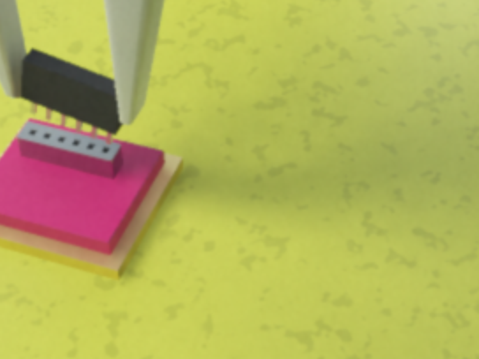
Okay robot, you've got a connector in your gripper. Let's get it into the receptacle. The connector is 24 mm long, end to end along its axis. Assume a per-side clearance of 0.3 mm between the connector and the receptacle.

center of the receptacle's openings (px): [68, 140]
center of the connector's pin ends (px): [71, 127]
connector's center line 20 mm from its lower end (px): [74, 81]
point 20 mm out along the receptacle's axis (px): [60, 93]
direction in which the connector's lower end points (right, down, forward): [-0.16, 0.72, 0.67]
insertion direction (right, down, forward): [0.03, 0.78, 0.63]
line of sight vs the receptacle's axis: 47°
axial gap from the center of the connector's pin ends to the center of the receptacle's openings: 10 mm
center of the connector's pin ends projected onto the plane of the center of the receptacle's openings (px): [75, 151]
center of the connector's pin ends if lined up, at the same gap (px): [64, 117]
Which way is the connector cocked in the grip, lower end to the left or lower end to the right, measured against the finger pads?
left
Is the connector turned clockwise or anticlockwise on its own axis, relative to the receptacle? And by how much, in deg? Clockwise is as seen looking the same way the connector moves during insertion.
0°
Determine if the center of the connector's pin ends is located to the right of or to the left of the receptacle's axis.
right
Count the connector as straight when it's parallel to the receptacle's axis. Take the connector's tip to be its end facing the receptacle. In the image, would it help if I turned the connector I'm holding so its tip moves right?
Yes
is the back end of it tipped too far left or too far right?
right
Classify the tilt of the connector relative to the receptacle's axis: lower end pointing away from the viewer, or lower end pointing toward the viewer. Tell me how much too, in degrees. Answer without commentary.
away, 7°
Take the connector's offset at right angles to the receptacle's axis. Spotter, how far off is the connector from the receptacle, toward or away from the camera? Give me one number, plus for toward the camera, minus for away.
+5 mm
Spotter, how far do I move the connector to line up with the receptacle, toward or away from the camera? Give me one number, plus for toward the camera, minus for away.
-5 mm
